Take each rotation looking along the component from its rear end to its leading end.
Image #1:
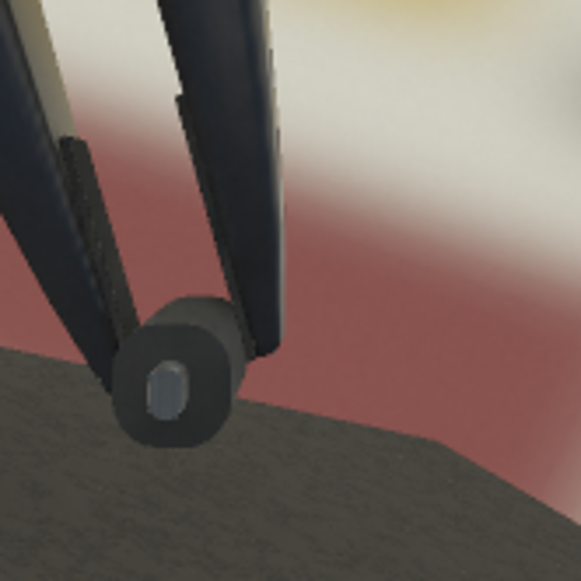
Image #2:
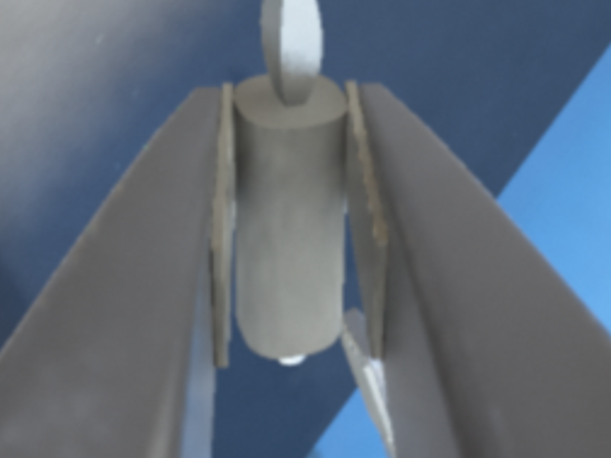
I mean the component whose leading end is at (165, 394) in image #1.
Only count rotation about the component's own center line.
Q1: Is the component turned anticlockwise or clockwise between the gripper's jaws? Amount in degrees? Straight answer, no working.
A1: anticlockwise, 16.8 degrees
